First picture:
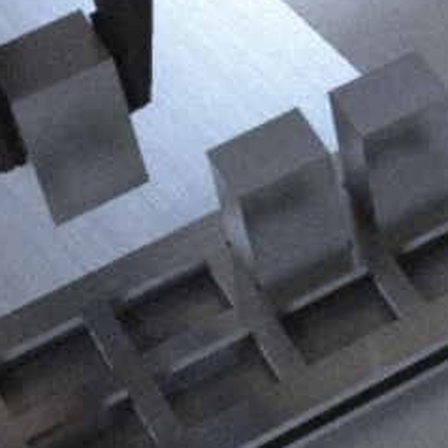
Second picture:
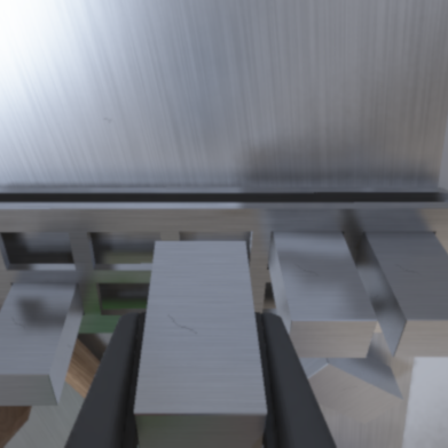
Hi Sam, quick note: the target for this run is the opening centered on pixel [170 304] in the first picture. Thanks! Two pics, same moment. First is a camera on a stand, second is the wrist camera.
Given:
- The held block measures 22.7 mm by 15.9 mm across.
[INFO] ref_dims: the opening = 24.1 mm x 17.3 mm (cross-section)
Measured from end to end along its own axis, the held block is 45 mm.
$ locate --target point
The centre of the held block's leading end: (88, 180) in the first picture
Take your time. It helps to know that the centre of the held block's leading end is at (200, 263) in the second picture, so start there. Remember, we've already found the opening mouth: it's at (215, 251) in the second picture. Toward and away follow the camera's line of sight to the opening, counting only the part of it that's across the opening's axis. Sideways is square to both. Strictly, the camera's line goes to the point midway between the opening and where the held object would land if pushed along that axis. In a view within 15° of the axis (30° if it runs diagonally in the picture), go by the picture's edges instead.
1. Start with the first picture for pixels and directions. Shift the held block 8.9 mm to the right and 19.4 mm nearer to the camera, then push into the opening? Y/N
Yes. It's already straight, so go ahead.
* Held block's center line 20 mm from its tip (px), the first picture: (69, 126)
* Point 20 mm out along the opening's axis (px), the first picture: (155, 254)
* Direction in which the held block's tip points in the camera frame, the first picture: [0.00, 0.60, 0.80]
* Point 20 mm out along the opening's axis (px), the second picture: (217, 296)
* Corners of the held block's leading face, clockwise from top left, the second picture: (155, 240), (245, 240), (242, 284), (158, 284)
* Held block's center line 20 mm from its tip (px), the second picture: (200, 326)
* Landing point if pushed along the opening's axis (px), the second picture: (200, 201)
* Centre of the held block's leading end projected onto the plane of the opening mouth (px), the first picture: (111, 251)
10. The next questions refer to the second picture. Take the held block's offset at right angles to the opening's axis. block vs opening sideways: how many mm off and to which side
4.4 mm, left
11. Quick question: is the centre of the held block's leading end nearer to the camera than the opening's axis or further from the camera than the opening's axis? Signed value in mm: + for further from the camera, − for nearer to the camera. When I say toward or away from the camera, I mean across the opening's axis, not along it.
-20.8
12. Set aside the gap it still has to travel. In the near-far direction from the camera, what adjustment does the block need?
Move it farther from the camera.
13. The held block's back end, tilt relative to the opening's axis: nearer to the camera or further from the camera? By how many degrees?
0°
